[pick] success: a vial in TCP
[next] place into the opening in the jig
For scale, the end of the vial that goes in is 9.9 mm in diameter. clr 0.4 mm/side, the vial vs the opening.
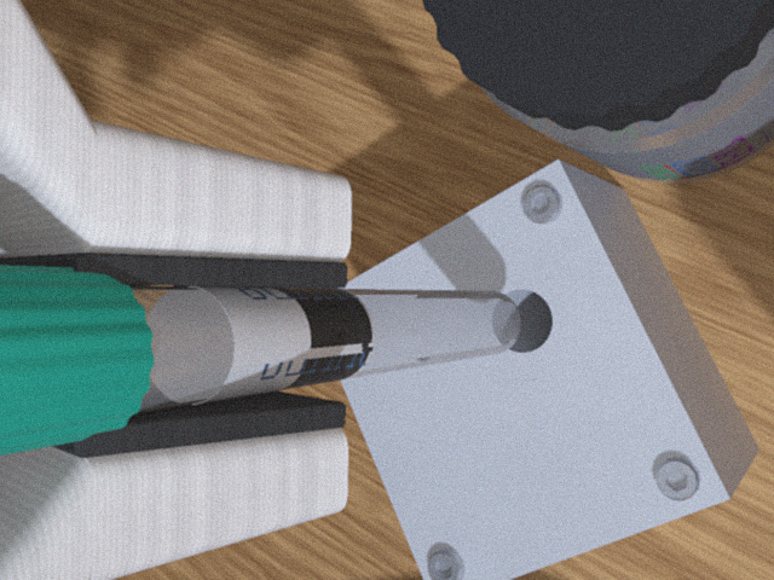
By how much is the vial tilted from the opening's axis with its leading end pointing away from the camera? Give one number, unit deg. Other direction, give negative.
0.0
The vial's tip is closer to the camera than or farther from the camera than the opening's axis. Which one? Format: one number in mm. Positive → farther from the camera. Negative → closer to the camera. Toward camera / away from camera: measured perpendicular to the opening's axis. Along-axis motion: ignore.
1
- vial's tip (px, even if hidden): (492,322)
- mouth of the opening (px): (521,321)
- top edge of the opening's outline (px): (519,289)
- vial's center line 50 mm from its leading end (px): (322,335)
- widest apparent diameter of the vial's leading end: 57 px
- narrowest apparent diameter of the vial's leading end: 53 px
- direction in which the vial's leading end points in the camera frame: [0.47, 0.01, 0.88]
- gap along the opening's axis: 12 mm
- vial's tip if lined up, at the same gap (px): (497,322)
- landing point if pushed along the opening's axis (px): (517,320)
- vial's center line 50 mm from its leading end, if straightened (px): (322,335)
